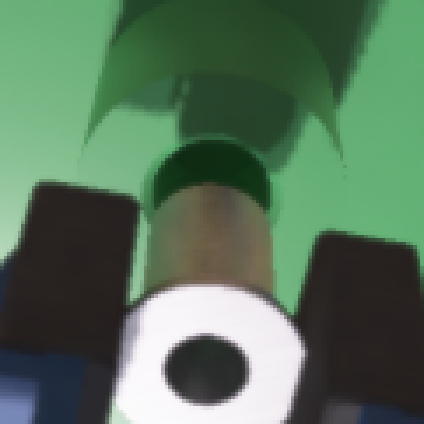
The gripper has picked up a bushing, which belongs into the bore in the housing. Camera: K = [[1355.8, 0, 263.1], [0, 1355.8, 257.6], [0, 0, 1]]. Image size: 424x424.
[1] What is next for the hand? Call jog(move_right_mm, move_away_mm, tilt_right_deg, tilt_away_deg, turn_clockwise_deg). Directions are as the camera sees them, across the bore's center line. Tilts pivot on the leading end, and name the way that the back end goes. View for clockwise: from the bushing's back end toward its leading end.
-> jog(0.0, -0.1, 0, 0, 0)
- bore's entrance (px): [211, 198]
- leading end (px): [210, 240]
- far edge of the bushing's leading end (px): [208, 293]
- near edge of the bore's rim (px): [213, 143]
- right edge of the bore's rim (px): [272, 201]
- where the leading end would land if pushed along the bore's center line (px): [211, 199]
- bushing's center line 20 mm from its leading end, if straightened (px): [206, 360]
